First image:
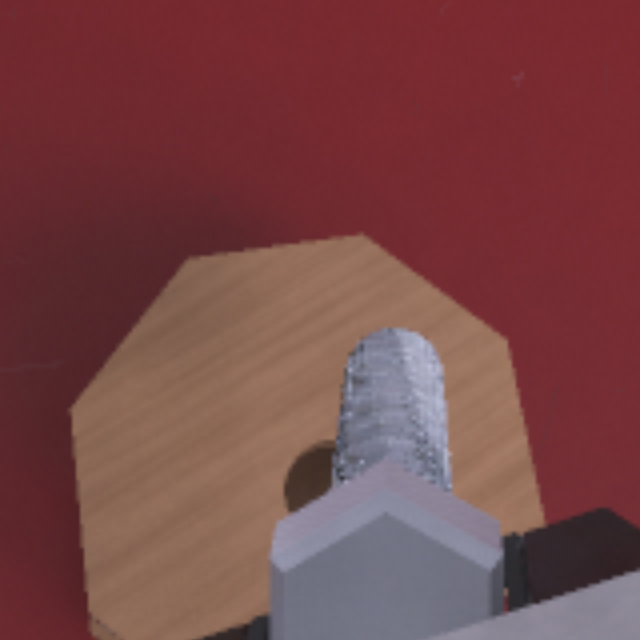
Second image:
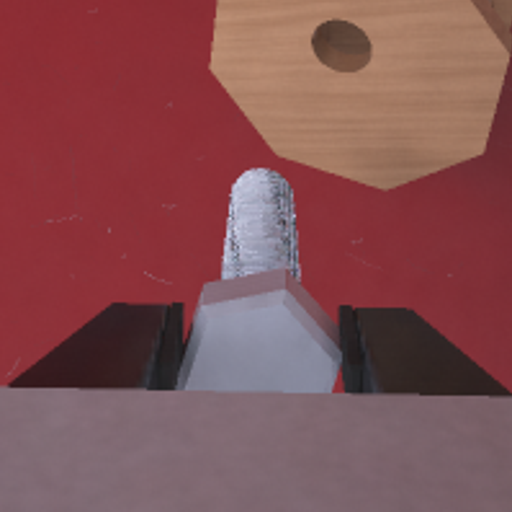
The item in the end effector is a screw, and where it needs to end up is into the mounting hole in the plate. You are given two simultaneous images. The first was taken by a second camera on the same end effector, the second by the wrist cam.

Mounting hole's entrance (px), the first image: [332, 490]
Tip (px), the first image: [393, 374]
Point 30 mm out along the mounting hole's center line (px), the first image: [369, 448]
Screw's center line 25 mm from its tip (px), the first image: [391, 467]
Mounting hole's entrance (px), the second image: [341, 46]
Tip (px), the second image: [262, 199]
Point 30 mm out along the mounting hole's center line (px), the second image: [293, 154]
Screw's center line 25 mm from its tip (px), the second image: [260, 263]
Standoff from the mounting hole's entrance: 3.52 cm
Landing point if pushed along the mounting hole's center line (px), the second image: [322, 67]
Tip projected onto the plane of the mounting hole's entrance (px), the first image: [347, 435]

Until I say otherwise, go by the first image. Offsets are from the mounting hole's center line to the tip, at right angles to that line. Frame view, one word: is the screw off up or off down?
up

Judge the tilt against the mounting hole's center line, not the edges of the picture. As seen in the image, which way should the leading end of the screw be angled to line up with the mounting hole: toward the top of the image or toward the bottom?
bottom

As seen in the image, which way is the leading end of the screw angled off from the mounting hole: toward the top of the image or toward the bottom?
top

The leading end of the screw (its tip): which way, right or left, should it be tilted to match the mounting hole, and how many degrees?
Left, 8.2°

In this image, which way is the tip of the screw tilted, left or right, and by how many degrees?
Right, 8.2 degrees

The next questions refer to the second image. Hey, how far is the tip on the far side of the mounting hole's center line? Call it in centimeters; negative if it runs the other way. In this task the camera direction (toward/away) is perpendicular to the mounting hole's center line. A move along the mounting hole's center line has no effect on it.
0.62

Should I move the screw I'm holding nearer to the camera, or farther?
I should move it nearer.
